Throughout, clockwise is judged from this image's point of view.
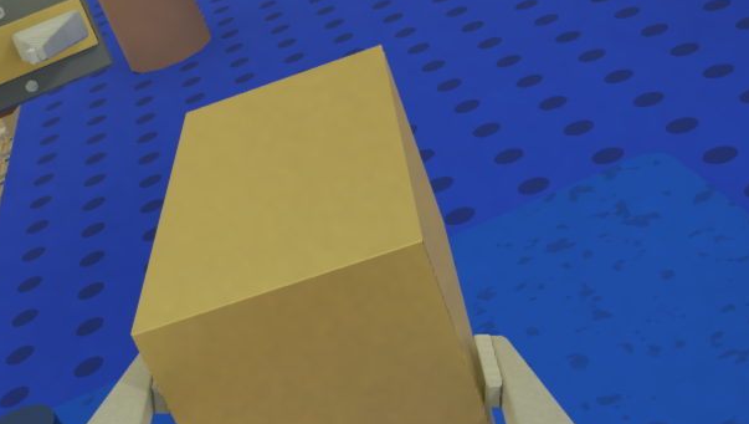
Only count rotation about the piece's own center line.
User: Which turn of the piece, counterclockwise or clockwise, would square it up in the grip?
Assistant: Clockwise

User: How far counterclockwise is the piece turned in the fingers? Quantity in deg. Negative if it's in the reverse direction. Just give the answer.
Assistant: +19.0
